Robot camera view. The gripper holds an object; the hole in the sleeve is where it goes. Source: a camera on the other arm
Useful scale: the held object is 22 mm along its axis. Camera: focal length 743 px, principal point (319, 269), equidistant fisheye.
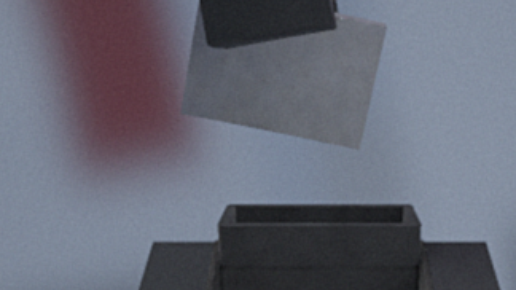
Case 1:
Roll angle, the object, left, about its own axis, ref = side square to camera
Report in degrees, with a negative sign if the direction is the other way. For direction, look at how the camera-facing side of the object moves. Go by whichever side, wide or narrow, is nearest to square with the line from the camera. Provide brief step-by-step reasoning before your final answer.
Across its leading end, its midline runs from (188, 108) to (360, 142)
Square to the camera, that would run from (186, 109) to (359, 141)
So it's rolled about 5° left
So: 5

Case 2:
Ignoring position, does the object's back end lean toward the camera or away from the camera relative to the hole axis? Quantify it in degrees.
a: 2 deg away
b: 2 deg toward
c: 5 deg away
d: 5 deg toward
d

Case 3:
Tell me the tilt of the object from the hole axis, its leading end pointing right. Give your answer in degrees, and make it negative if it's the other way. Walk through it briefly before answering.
Leading end at (273, 124)
10 mm back along its center line: (283, 71)
If it were straight, that would be at (272, 70)
The difference has a component of 10.8 px right
At about 5.55 px/mm, that's 10.8 / 5.55 = 1.9 mm
Its back end leans asin(1.9 / 10) = 11° that way, so its leading end points left
So: -11

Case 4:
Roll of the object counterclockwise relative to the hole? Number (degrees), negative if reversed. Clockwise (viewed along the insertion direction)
-3

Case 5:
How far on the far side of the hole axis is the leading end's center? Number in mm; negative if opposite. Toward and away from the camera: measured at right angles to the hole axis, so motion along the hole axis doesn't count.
0.6
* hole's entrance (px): (319, 214)
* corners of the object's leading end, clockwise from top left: (180, 114), (195, 102), (360, 136), (359, 150)
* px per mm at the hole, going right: 5.3
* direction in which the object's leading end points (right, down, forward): [-0.20, 0.90, 0.39]
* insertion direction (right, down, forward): [0.00, 0.94, 0.33]
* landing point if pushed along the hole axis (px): (274, 213)
